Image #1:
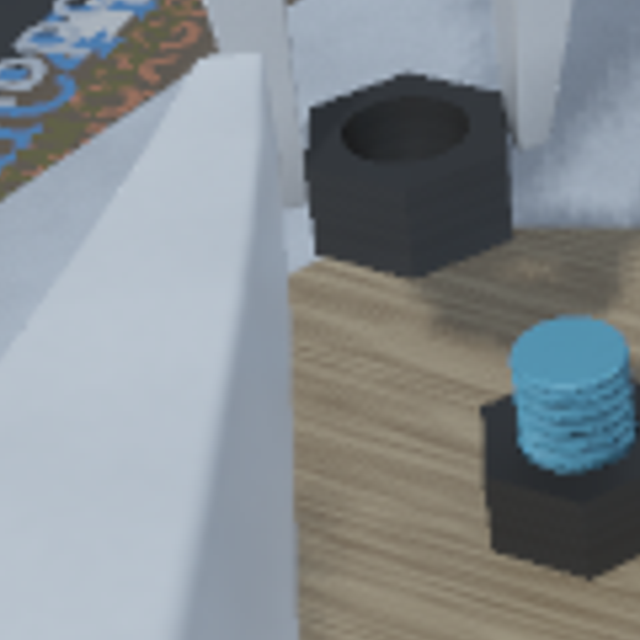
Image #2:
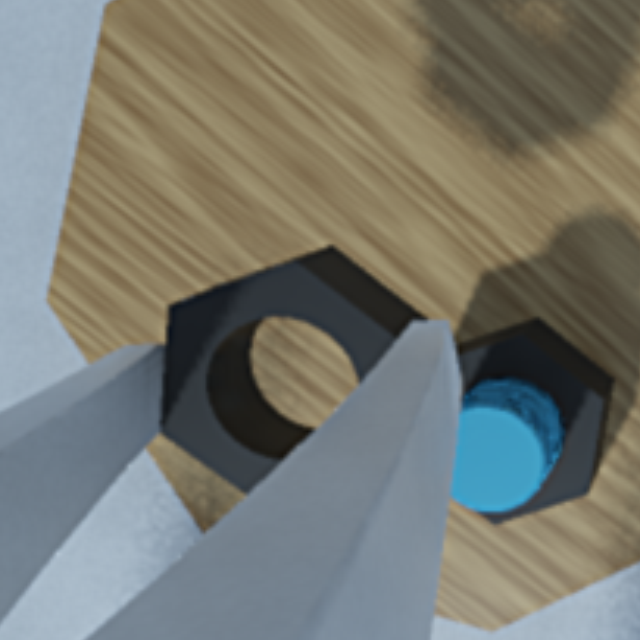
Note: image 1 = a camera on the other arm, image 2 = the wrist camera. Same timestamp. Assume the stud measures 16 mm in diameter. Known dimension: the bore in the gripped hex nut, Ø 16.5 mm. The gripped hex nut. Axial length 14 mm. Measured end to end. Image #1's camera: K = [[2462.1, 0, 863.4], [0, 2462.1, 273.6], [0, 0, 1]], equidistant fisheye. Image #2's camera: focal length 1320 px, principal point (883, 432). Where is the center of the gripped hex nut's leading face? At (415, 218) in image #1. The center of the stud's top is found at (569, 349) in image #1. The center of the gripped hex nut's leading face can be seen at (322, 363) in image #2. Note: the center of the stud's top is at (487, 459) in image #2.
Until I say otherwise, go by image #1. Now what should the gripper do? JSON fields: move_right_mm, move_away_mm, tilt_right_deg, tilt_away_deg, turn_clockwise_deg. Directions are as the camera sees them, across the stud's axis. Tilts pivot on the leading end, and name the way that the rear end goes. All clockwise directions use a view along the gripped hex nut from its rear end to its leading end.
{"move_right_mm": 18.0, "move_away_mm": -14.2, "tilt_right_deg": -1, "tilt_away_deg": 0, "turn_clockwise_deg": 0}
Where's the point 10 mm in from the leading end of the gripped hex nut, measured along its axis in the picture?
(408, 153)
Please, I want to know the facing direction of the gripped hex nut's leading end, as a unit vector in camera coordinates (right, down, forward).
[-0.01, 0.82, 0.57]
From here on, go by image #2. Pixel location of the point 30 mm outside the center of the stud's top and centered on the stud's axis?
(430, 536)
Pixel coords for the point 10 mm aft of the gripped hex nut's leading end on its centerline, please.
(294, 382)
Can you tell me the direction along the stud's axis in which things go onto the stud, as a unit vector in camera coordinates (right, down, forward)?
[-0.07, -0.27, 0.96]
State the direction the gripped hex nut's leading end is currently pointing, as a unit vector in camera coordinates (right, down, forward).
[-0.09, -0.27, 0.96]
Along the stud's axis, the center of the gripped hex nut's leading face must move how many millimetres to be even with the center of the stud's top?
13.7 mm
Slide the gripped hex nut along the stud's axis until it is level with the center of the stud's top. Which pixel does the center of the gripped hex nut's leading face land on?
(357, 339)
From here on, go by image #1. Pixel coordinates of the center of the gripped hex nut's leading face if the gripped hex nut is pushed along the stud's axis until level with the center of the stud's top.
(426, 303)
